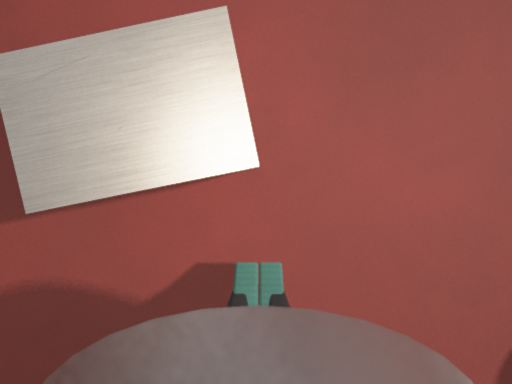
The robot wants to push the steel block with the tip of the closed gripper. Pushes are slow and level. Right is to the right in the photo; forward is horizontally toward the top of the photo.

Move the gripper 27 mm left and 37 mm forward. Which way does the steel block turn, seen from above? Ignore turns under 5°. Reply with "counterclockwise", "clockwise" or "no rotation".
no rotation

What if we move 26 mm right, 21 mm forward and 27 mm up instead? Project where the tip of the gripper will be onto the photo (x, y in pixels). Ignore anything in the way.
(371, 223)

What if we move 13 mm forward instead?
(258, 237)
